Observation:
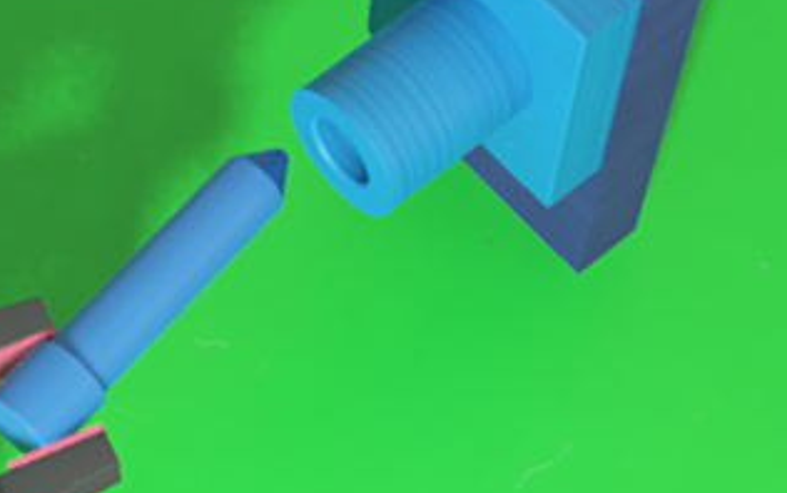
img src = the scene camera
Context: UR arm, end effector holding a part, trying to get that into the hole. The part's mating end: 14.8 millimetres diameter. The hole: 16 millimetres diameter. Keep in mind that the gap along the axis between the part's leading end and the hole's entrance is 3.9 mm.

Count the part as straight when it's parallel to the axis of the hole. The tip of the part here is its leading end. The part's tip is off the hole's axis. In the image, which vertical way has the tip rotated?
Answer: Up

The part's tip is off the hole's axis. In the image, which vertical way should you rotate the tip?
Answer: Down

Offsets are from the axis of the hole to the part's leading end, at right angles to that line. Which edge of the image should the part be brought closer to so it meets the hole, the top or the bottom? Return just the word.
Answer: bottom

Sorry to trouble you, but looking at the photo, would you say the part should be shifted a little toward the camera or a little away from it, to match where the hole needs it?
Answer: toward

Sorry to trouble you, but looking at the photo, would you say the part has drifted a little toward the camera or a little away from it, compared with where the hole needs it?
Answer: away

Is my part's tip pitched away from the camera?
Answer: Yes.

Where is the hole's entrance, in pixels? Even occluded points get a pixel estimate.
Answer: [340, 153]

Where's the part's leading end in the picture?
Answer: [282, 153]

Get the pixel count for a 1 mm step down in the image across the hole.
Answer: 5.0

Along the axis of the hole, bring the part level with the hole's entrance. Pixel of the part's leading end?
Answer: [297, 143]
